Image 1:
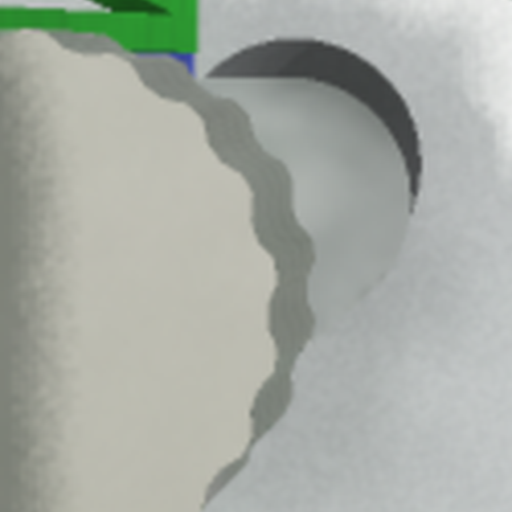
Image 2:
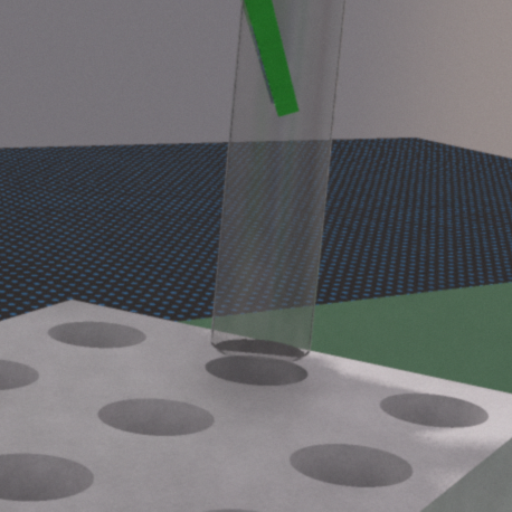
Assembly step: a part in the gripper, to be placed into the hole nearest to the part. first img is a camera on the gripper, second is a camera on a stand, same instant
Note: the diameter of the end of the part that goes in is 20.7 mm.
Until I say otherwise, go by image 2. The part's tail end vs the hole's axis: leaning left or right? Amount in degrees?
Right, 0.8 degrees

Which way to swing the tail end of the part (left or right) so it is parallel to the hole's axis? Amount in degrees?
Left, 0.8 degrees

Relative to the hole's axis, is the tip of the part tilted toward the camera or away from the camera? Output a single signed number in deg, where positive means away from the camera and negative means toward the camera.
-1.2

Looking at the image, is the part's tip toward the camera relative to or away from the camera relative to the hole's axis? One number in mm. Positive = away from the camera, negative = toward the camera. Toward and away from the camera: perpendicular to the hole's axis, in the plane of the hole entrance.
-2.8

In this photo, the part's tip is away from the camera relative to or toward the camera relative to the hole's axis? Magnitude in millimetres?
Toward, 2.8 mm
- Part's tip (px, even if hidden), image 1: (288, 200)
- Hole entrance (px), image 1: (295, 163)
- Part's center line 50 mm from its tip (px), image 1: (166, 247)
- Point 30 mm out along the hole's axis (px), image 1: (228, 189)
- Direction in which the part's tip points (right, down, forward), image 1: [-0.04, -0.01, 1.00]
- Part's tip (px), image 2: (260, 350)
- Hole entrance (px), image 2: (256, 370)
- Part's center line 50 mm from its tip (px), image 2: (283, 109)
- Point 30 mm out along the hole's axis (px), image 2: (268, 229)
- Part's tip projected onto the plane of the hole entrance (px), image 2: (258, 374)
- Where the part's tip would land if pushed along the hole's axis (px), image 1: (297, 196)

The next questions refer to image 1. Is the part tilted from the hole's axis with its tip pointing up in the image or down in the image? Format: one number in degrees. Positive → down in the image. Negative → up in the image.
1.2
